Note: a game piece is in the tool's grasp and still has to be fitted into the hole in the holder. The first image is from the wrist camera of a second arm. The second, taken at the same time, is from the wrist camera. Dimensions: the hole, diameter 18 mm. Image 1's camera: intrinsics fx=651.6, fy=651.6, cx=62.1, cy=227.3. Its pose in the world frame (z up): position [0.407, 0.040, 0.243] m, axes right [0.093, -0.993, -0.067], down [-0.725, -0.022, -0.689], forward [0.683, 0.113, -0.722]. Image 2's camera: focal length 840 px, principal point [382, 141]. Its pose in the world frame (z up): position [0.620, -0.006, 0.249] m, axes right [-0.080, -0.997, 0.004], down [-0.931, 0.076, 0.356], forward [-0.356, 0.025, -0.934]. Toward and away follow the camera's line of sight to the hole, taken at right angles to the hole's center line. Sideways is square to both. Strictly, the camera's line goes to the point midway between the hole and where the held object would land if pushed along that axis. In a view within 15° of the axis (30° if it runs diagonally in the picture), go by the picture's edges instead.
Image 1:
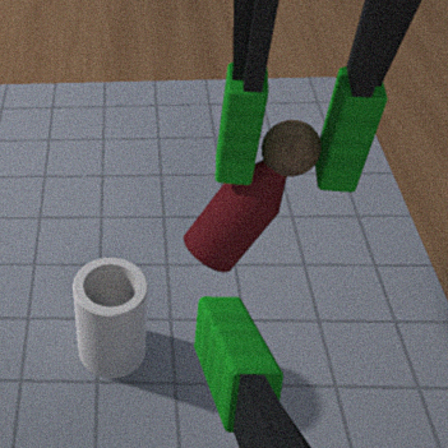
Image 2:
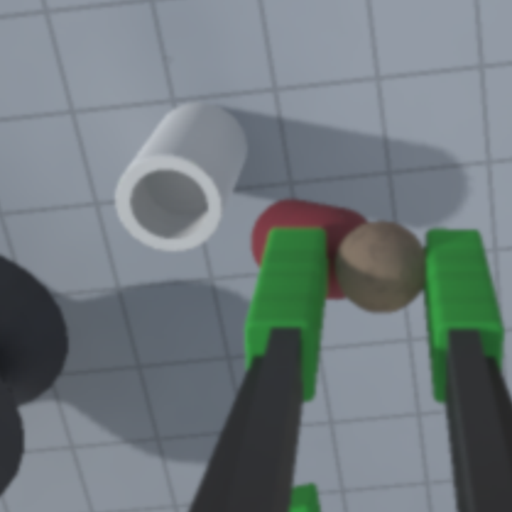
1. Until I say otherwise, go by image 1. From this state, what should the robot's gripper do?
Tilt the game piece's tail end 30 deg left and 19 deg towards the camera, pivoting on its leading end. Shift the game piece 29.6 mm left. Then guide it straight in.
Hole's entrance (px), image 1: [110, 285]
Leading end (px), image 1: [206, 253]
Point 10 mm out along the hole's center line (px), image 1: [109, 265]
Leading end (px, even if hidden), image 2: [288, 239]
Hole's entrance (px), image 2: [169, 204]
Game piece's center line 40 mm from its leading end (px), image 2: [382, 267]
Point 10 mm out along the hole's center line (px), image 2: [158, 224]
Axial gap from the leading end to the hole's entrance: 18.8 mm
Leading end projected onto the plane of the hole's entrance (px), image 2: [297, 201]
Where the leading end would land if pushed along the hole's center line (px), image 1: [201, 291]
